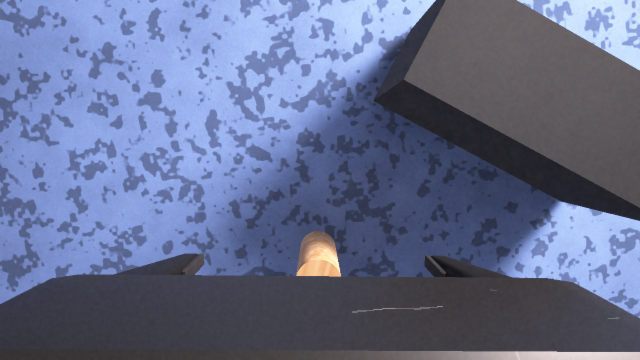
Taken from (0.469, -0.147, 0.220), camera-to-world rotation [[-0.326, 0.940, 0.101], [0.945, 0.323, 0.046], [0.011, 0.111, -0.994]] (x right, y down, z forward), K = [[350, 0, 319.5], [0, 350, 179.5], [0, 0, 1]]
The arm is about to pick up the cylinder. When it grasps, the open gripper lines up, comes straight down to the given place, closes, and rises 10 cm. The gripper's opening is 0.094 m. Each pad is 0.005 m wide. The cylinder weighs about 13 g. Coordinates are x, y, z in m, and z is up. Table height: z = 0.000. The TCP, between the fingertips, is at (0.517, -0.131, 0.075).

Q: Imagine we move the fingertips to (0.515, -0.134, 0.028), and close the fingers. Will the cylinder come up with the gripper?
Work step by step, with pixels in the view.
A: Open fingertips: (228, 225) and (396, 226)
Their height above the table: 0.028 m
Way in: clear.
Between the pads: nothing. They close 0.008 m to the side of it.
Answer: No

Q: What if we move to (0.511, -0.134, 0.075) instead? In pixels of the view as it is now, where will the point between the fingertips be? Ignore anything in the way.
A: (314, 243)

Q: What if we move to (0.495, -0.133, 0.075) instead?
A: (328, 211)

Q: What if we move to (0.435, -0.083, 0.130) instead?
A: (600, 97)

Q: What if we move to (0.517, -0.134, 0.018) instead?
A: (310, 225)

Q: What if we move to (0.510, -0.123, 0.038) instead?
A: (334, 229)

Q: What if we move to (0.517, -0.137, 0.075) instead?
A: (302, 255)

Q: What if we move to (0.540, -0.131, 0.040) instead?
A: (301, 277)
